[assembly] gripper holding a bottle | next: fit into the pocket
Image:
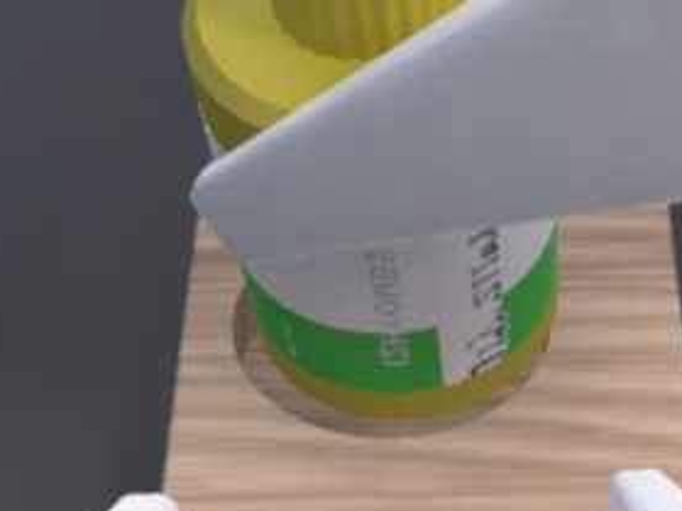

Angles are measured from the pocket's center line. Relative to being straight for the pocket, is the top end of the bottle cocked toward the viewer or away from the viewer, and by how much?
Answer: Toward the viewer, 7.0°

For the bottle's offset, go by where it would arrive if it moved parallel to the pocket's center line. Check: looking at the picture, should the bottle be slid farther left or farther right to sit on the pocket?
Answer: Farther left

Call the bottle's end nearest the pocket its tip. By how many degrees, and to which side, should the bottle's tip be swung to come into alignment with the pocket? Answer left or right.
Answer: 3.7 degrees, left

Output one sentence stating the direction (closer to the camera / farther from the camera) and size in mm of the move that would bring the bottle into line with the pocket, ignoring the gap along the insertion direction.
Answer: Move it 1.7 mm farther from the camera.

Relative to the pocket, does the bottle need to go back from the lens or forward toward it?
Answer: Back from the lens, 1.7 mm.

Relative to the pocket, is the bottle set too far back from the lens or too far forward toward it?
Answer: Too far forward toward the lens, 1.7 mm.
